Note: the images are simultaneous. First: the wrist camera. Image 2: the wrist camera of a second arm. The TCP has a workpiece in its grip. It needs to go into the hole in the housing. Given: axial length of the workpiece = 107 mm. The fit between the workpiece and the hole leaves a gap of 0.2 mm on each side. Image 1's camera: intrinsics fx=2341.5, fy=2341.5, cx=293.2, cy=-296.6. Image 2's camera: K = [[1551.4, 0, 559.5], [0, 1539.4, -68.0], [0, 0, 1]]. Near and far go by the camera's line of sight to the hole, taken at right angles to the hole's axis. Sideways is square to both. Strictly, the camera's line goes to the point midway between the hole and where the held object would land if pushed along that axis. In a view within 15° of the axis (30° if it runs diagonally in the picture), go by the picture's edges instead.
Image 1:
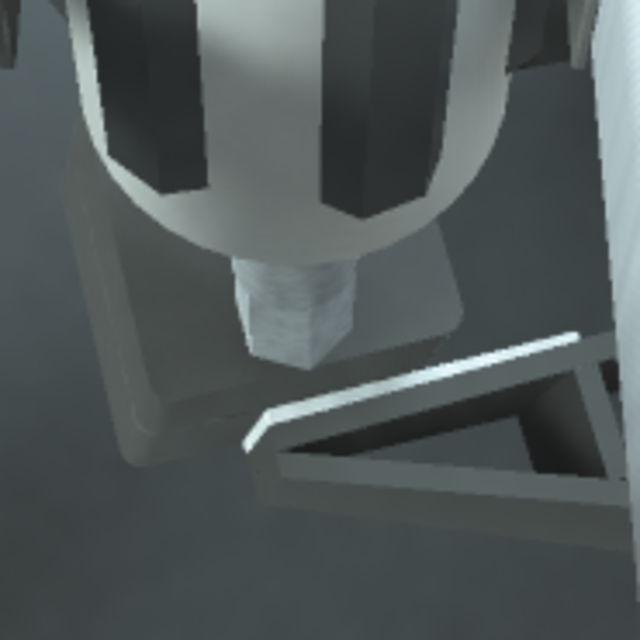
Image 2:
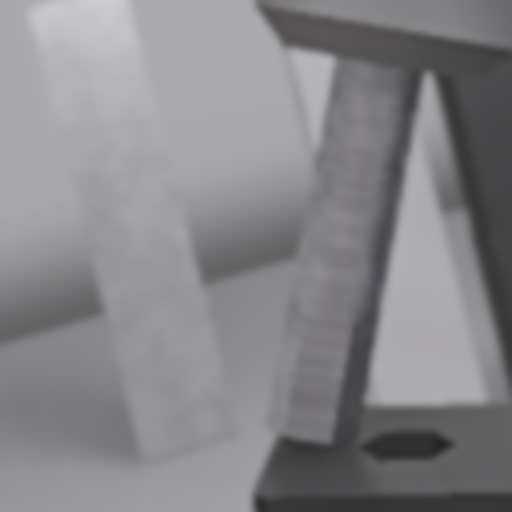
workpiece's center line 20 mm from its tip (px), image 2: (357, 190)
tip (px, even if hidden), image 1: (293, 316)
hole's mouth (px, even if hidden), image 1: (269, 200)
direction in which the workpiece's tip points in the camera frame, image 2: [-0.17, 0.98, -0.09]
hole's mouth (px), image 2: (407, 445)
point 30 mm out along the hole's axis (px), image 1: (345, 44)
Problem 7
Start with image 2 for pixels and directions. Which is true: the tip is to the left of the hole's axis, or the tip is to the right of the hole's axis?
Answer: left
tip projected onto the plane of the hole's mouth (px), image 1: (292, 319)
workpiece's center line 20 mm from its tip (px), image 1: (293, 177)
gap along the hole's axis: 1 mm
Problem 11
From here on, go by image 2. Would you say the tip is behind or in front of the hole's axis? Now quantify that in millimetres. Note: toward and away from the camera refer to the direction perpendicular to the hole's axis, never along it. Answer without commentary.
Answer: 1 mm behind
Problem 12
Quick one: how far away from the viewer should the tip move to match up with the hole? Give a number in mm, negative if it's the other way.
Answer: -1
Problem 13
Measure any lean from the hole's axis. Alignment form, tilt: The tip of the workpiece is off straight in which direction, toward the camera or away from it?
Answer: The tip is off straight by 5° toward the camera.
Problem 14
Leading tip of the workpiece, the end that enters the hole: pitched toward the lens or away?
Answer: Toward the lens
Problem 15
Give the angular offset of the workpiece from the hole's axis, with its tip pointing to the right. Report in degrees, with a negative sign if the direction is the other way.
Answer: -11
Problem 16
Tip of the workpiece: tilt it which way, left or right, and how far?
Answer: 11° to the right
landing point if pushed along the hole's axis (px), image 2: (311, 445)
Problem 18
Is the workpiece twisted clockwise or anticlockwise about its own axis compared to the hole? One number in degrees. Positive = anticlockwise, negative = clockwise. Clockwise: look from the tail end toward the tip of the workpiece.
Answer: -1
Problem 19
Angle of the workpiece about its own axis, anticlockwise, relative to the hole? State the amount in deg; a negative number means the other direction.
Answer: -1
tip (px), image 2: (311, 436)
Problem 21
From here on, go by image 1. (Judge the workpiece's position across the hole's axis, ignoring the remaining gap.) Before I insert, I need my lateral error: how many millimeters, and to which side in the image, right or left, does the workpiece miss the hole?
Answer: 5 mm, right
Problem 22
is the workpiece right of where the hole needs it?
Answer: yes
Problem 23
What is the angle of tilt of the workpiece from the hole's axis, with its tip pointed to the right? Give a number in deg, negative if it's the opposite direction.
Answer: 11
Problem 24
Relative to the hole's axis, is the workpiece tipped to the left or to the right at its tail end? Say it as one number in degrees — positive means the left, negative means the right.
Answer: 11
